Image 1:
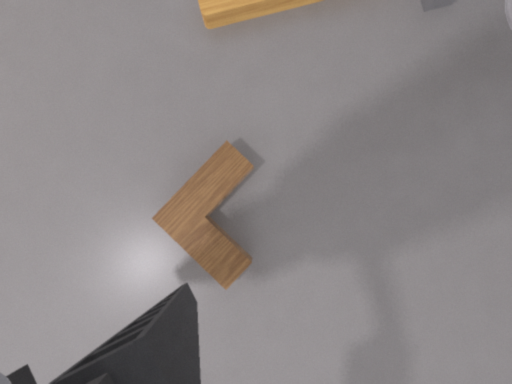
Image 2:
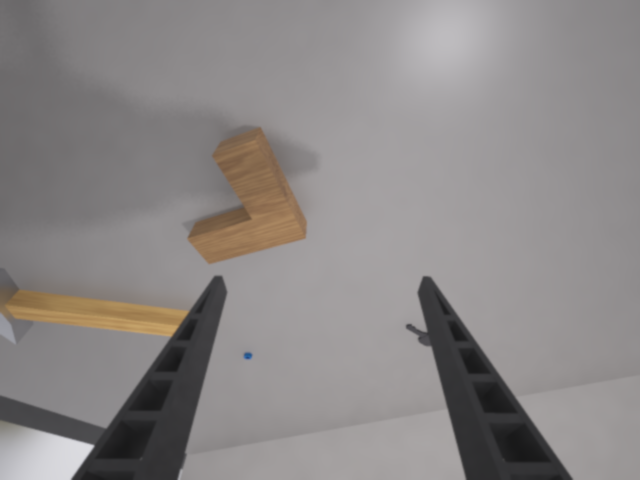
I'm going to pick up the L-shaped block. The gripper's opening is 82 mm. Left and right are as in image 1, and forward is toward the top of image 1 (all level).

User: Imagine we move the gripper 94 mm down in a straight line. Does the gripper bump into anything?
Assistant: Yes.
